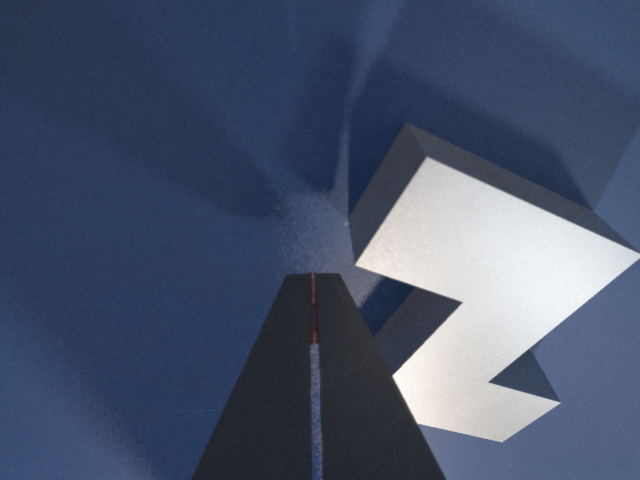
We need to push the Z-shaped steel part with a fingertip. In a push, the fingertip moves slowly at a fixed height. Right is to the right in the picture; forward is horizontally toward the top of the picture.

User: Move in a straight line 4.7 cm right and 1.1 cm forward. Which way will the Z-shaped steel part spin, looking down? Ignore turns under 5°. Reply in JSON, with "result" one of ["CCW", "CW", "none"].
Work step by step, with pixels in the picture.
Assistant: The push goes from (313, 279) to (517, 242).
In the picture, it goes mostly right.
The center of mass is at (465, 320). Projected to the push's height, it's at (469, 330).
The push's line passes above the center of mass.
Pushing right, above the center of mass, turns it clockwise.
Answer: {"result": "CW"}
